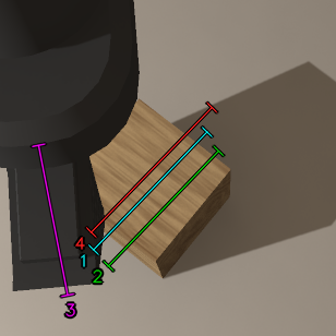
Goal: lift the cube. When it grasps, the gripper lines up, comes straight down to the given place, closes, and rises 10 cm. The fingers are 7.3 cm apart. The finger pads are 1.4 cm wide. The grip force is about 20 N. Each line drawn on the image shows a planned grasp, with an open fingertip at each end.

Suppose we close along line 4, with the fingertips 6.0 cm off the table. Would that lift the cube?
No
